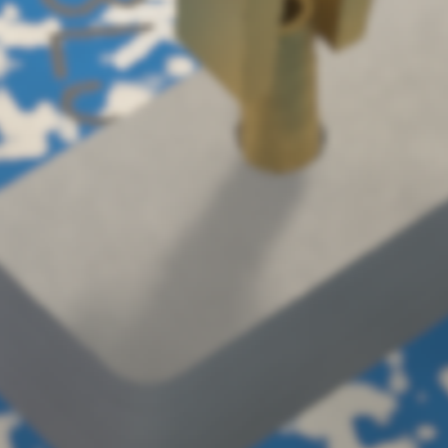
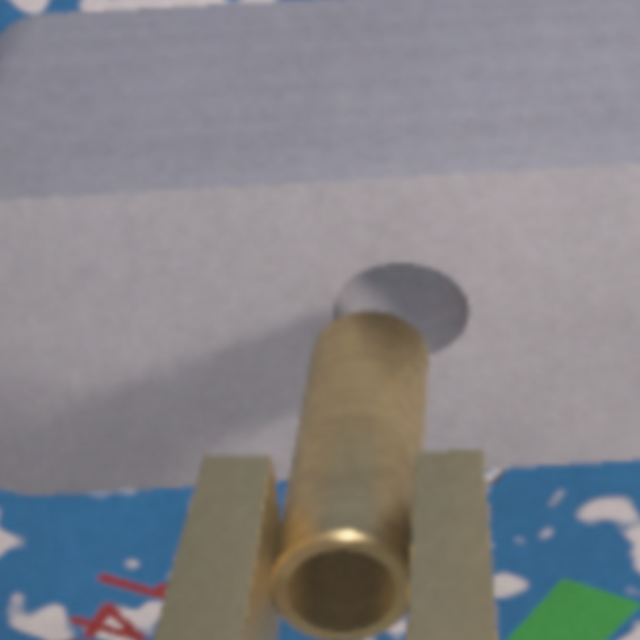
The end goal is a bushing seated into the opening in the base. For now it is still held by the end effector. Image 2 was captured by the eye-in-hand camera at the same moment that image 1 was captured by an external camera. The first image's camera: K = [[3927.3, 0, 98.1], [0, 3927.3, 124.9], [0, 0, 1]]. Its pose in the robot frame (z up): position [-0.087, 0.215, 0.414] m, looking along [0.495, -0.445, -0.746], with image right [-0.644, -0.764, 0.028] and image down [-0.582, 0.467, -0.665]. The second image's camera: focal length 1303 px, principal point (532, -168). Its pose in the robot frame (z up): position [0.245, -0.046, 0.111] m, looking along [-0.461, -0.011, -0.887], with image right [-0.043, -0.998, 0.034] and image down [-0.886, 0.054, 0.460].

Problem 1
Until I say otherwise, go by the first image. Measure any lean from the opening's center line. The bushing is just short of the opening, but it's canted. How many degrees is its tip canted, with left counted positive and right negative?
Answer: -6.1°

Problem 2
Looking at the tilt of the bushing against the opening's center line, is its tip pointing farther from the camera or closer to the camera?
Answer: Closer

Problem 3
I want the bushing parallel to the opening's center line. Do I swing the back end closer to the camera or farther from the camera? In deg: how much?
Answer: 6.4 deg closer

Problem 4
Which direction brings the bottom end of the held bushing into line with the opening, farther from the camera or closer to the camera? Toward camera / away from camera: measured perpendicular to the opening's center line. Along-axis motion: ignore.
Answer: Farther
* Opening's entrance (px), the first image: (280, 135)
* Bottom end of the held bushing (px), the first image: (280, 147)
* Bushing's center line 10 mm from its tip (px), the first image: (277, 89)
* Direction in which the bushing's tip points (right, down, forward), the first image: [0.07, 0.75, 0.66]
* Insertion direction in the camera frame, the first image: [-0.03, 0.67, 0.75]
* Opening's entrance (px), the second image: (401, 312)
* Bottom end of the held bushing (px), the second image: (370, 359)
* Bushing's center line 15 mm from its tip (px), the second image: (353, 494)
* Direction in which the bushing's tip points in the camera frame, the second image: [-0.03, -0.32, 0.95]
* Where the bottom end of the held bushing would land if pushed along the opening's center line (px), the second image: (372, 337)
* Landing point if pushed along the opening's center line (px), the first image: (279, 159)

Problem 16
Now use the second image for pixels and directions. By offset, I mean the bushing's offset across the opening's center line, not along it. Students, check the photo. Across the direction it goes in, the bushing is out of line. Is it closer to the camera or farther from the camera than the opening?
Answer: Farther
